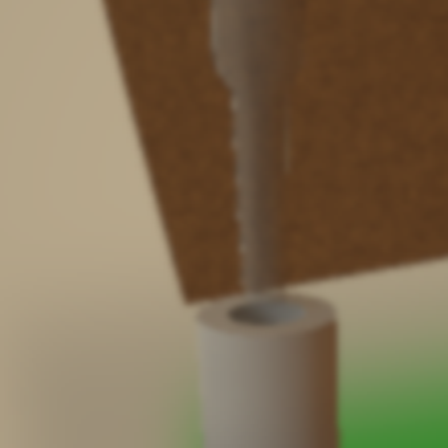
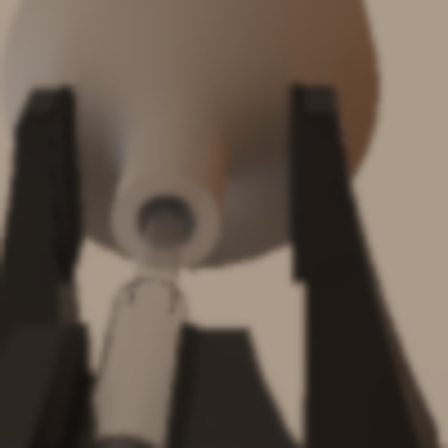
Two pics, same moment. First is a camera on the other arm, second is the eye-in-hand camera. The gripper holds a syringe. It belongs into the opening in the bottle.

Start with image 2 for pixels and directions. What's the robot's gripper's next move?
It's lined up and straight, so guide it straight in.
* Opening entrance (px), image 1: x=266, y=312
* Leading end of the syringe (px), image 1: x=266, y=298
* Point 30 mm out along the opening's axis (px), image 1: x=259, y=12
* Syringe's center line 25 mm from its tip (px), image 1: x=259, y=49
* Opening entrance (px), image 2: x=166, y=222
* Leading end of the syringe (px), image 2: x=165, y=226
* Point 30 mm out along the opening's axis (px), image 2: x=146, y=332
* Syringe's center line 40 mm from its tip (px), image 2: x=137, y=384
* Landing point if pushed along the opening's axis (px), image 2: x=166, y=222
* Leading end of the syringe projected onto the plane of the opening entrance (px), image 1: x=266, y=312
